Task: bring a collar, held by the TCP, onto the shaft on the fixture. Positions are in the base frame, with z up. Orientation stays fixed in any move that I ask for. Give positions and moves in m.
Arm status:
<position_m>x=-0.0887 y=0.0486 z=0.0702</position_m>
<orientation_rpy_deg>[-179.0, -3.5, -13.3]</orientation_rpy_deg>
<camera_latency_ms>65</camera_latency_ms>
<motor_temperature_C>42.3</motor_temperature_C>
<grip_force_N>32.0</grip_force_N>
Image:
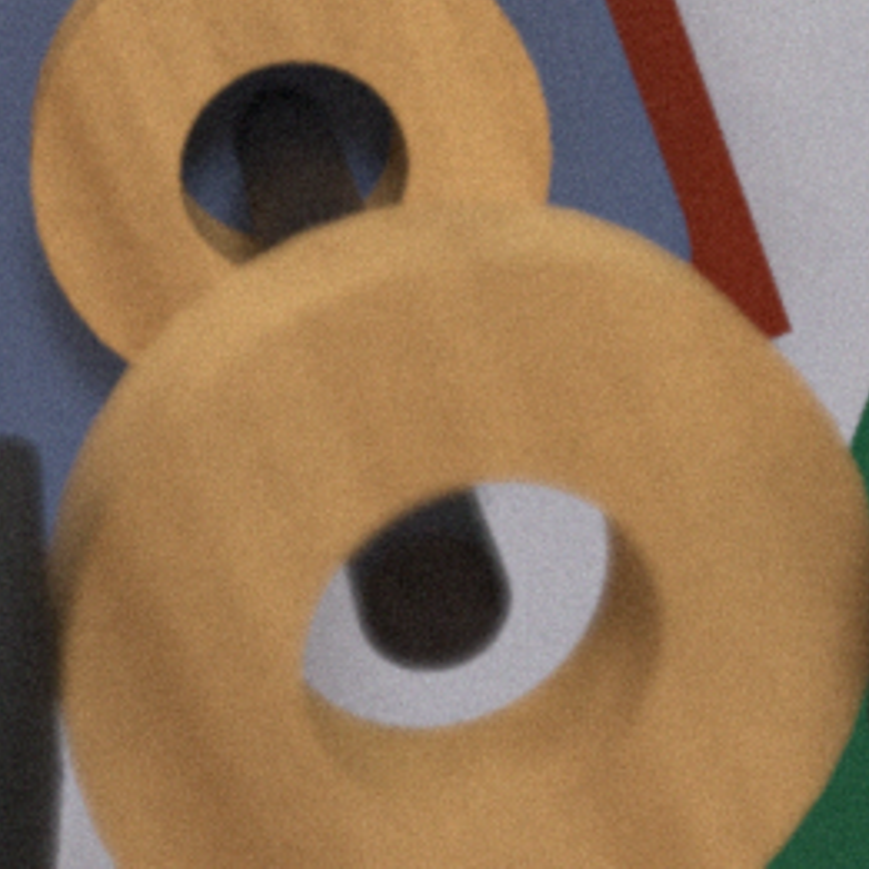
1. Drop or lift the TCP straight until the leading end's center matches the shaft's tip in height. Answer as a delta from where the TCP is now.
x=0.0000 y=0.0000 z=-0.0014
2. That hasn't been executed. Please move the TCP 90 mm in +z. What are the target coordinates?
x=-0.0887 y=0.0486 z=0.1602
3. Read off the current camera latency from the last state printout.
65 ms
